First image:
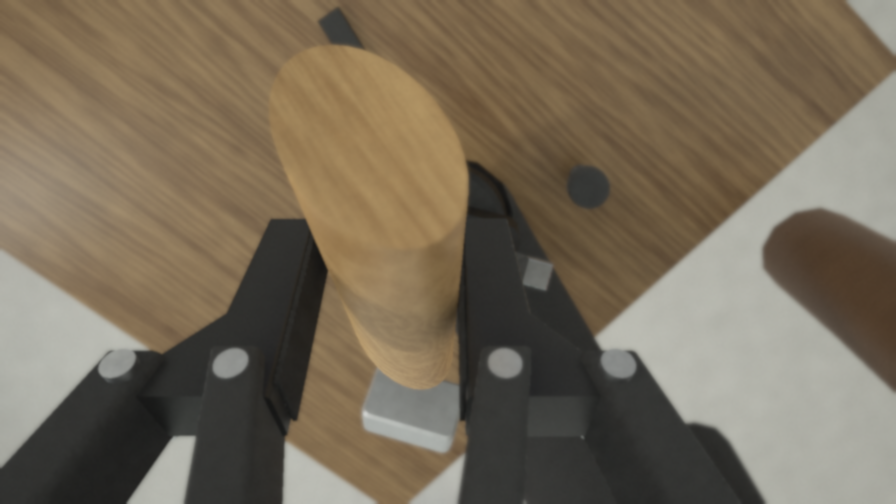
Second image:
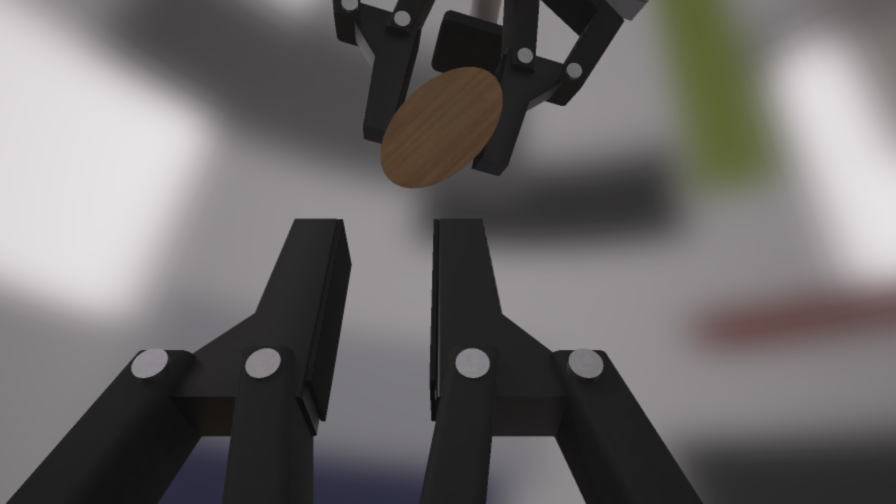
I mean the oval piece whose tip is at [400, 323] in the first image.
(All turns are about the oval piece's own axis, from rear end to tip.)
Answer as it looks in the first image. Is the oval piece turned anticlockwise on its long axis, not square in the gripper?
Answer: Yes

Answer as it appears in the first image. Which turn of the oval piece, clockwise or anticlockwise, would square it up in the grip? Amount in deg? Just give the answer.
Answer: Clockwise, 32°

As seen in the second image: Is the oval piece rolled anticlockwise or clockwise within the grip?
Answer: Clockwise

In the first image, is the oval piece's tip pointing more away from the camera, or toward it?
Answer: Away

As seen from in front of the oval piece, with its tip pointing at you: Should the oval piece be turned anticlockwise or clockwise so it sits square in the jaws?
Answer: Anticlockwise
